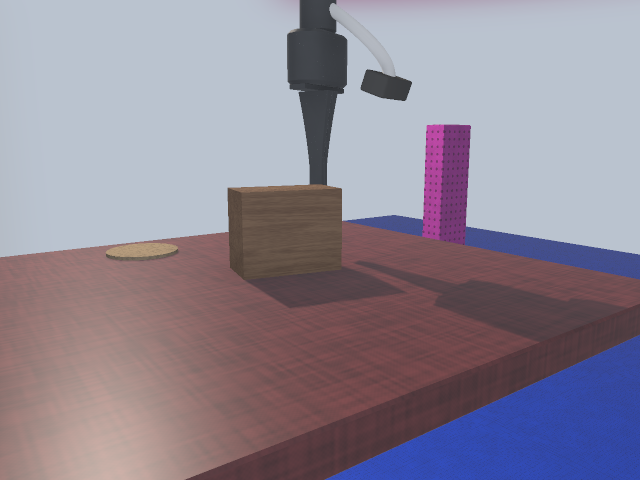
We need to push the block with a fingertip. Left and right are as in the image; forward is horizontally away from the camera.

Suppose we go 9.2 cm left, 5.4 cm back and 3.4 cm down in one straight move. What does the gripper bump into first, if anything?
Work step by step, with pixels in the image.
Path of the gripper's tip: (318, 185) to (239, 218)
Height above the table: 8.2 cm to 4.8 cm
Nothing is in the way.
Answer: Nothing
